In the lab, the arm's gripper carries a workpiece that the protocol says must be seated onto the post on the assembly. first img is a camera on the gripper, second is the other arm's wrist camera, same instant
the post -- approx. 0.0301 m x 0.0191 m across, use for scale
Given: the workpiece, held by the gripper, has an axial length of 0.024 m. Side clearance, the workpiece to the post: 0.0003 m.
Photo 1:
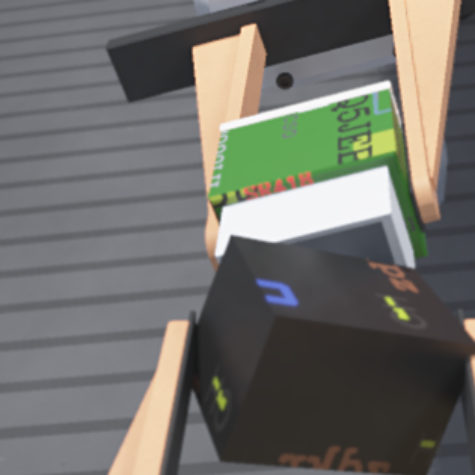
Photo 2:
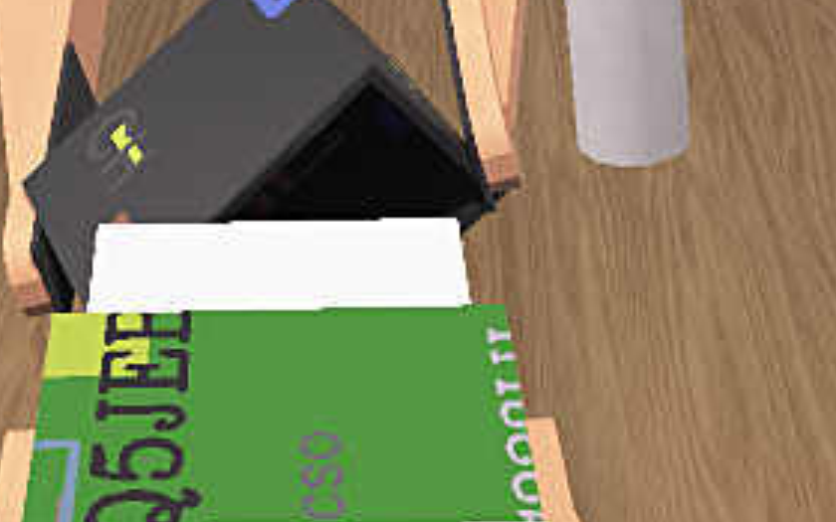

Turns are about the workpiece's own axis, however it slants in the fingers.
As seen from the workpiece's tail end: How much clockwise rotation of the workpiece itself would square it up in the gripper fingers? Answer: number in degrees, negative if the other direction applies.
-21

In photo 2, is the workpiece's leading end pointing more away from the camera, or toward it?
Toward
